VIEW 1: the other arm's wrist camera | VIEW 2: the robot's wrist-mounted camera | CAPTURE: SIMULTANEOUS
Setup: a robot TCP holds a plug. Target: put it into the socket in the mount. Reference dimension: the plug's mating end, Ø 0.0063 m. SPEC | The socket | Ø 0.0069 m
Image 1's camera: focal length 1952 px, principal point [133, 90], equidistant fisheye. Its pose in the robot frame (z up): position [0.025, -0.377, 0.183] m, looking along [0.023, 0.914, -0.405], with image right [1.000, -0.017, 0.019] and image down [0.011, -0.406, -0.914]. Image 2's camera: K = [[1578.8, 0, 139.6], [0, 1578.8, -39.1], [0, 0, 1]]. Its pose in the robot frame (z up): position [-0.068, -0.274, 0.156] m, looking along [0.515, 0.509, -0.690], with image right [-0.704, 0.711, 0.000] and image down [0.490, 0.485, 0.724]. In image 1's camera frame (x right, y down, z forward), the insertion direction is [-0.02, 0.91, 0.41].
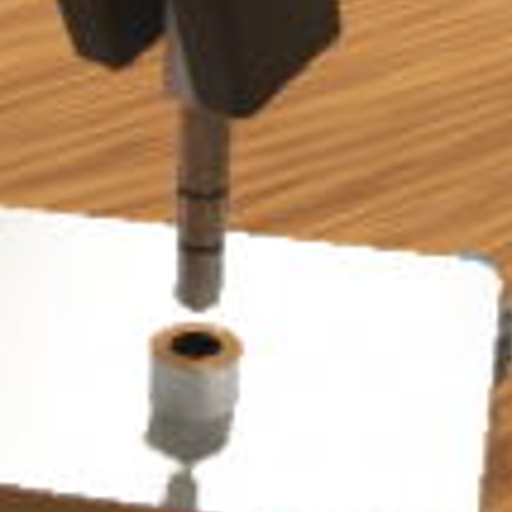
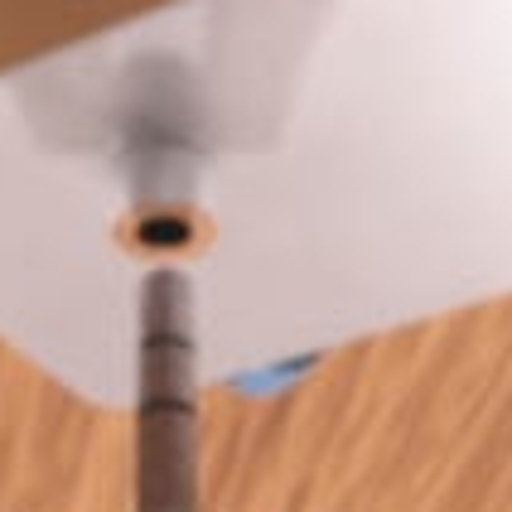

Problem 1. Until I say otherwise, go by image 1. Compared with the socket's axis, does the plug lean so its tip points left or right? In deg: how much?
0°
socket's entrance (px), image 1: [195, 345]
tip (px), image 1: [197, 304]
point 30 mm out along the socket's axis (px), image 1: [204, 134]
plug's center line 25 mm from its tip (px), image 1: [205, 126]
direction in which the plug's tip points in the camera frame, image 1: [-0.02, 0.91, 0.41]
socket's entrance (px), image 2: [164, 232]
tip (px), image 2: [165, 278]
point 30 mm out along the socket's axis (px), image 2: [167, 479]
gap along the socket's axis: 6 mm
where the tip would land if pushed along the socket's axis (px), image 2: [165, 233]
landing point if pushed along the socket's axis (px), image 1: [196, 344]
